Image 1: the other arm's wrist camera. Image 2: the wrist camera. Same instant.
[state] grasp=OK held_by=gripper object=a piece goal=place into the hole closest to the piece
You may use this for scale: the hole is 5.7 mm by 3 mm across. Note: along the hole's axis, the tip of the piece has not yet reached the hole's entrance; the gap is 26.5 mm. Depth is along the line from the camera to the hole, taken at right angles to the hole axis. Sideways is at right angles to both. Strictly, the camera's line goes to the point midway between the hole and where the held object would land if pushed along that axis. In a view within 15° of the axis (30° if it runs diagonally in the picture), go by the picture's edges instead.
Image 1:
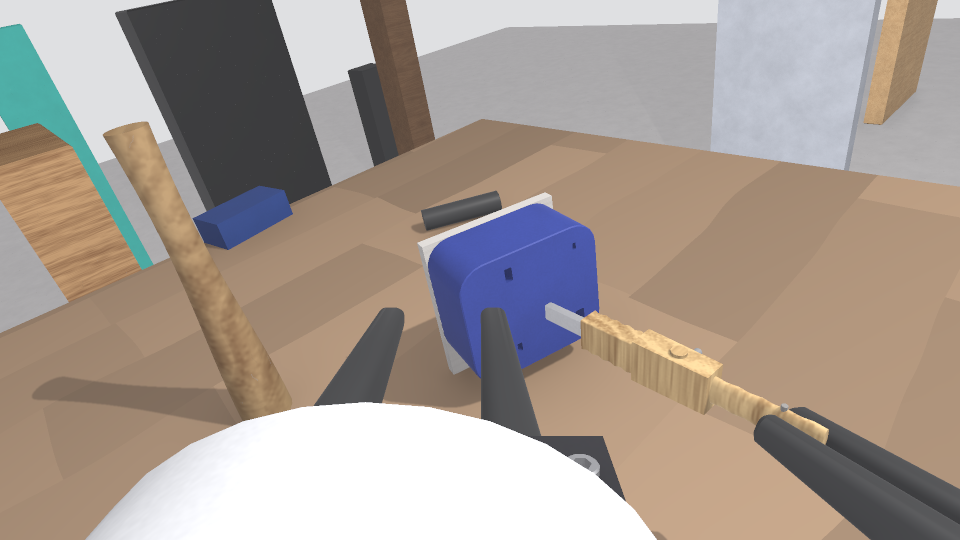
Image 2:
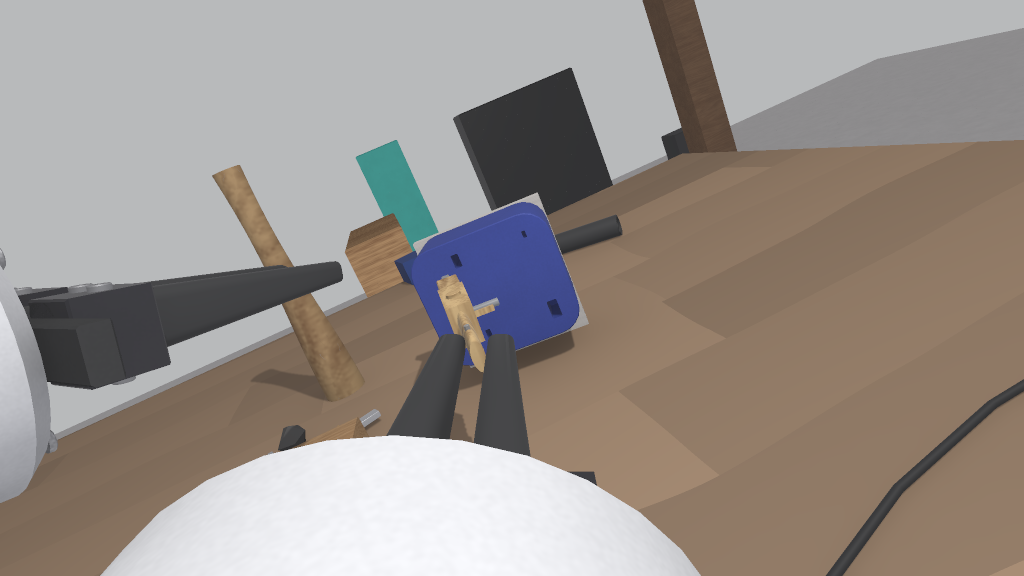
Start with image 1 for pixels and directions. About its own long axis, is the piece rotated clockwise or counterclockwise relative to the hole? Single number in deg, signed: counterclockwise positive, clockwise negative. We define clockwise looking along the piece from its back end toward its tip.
-4
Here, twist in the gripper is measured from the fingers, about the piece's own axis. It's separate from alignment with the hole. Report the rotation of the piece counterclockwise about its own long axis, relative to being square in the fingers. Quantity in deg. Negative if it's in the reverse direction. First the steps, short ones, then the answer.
Across its tip, its midline runs from (547, 303) to (548, 317)
Square in the fingers, that would run from (549, 302) to (546, 318)
So it's rolled about 19° counterclockwise
Answer: +19
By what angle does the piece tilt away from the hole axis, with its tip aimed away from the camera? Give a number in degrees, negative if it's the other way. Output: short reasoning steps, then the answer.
If it were straight, the piece would be seen about 46° from end-on
It's seen about 54° from end-on
Its back end leans 54 - 46 = 8° away from the camera, so its tip points towards the camera
Answer: -8
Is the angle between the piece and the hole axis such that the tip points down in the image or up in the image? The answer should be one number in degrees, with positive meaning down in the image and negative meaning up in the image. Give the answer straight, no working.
+10
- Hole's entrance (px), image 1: (508, 275)
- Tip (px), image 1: (548, 310)
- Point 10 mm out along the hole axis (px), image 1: (523, 286)
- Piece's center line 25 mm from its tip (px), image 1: (610, 340)
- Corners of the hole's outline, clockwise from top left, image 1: (504, 270), (511, 267), (513, 280), (506, 283)
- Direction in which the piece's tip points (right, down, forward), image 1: [-0.65, -0.30, 0.70]
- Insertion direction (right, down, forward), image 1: [-0.48, -0.39, 0.79]
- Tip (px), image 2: (447, 282)
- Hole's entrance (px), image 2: (456, 261)
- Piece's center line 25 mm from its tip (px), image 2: (454, 298)
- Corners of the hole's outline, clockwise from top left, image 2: (450, 256), (457, 253), (462, 266), (455, 268)
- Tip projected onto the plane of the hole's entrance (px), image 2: (454, 263)
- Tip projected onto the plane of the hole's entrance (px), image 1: (506, 277)
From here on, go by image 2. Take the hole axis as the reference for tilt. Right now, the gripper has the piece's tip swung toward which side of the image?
Left
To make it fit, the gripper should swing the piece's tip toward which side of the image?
Right
